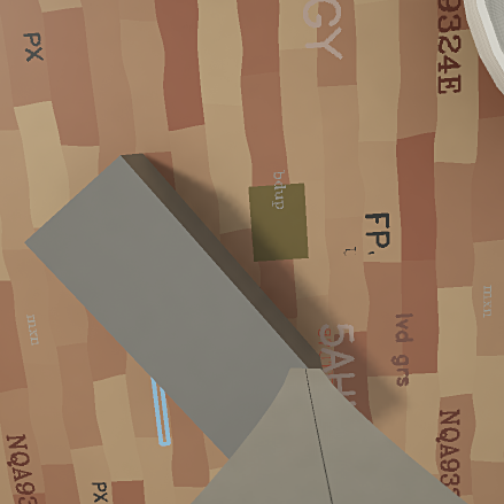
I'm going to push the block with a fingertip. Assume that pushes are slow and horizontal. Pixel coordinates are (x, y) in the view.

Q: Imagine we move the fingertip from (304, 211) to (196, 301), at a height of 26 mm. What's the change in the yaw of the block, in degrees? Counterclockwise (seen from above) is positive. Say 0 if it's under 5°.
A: 0
